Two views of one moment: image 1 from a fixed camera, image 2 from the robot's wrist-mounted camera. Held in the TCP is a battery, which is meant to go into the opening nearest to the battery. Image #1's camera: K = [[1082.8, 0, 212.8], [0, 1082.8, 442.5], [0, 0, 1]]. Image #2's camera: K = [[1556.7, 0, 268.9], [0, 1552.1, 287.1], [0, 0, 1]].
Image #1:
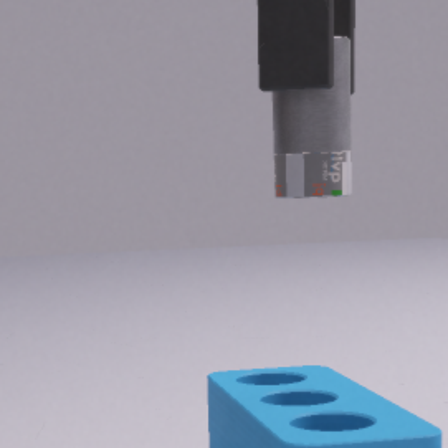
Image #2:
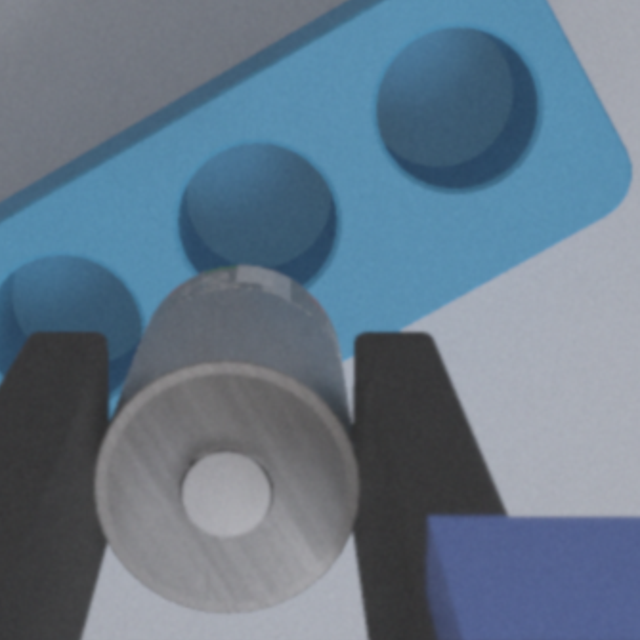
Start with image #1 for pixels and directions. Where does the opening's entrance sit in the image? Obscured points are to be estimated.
[298, 397]

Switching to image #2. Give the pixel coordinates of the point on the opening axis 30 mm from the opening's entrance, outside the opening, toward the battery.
[255, 256]

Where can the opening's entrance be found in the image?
[257, 223]

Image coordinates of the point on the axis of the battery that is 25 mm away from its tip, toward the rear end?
[234, 418]

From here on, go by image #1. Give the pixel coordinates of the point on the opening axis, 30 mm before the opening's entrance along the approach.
[297, 313]

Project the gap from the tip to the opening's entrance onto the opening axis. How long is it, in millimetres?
70.1 mm

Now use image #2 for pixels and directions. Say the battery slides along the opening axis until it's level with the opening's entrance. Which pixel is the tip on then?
[248, 259]

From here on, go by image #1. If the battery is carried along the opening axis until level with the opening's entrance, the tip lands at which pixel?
[314, 398]

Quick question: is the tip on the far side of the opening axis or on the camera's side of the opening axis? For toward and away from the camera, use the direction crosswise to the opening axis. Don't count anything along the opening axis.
camera's side

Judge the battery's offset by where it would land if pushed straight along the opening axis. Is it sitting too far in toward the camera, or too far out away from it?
Too far in toward the camera

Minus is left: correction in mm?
-5.8 mm

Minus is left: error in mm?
5.8 mm

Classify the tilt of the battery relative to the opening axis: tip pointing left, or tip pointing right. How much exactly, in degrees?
1 degree right

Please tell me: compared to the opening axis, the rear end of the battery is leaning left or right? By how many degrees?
1 degree left

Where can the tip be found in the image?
[313, 196]

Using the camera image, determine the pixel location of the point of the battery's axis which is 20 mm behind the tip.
[312, 135]

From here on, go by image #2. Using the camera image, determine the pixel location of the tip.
[240, 363]

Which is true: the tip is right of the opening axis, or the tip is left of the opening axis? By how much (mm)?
1.6 mm left

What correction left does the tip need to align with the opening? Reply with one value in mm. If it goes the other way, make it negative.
-1.6

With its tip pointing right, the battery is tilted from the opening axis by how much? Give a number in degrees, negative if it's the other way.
0
